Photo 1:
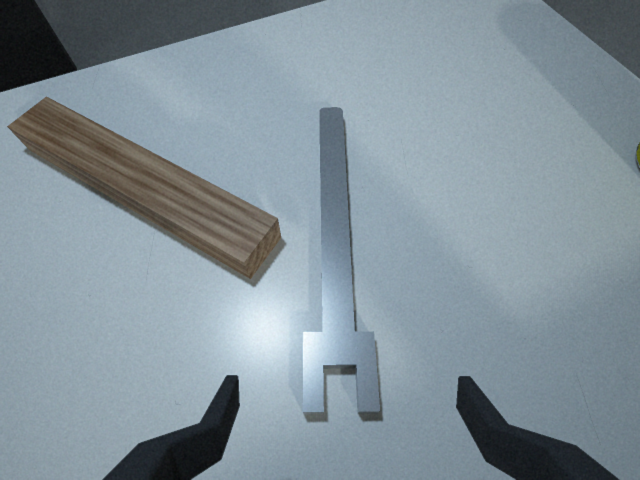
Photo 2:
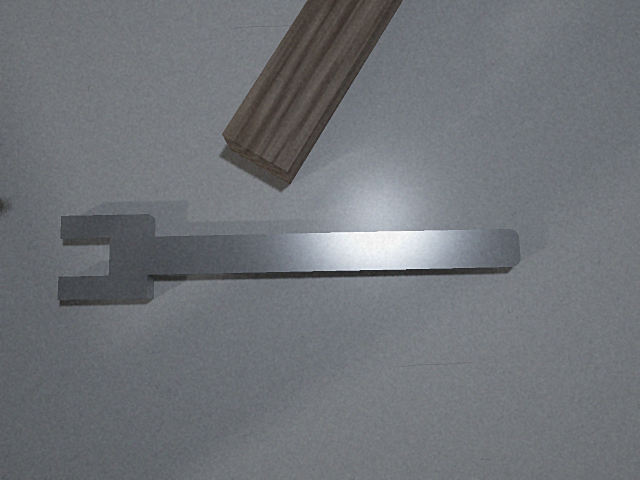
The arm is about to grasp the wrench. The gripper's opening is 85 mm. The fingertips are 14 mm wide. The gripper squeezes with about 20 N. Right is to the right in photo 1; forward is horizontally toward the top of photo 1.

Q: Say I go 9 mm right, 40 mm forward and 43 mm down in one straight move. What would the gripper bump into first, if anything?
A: Nothing
